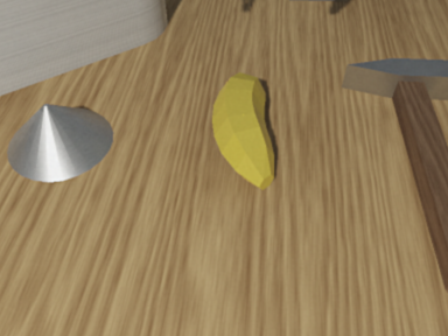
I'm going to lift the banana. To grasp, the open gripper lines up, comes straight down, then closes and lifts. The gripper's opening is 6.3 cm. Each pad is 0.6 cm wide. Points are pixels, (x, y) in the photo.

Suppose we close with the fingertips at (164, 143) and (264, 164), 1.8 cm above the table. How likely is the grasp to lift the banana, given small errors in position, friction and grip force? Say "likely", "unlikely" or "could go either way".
unlikely
